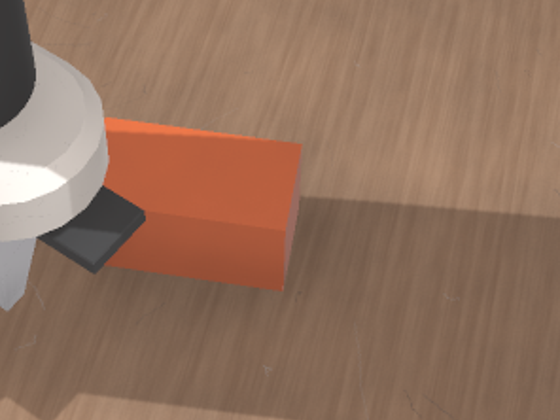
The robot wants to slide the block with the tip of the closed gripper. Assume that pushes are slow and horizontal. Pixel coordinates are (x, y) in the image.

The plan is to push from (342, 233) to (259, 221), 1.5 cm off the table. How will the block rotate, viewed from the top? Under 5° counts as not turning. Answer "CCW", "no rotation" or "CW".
no rotation
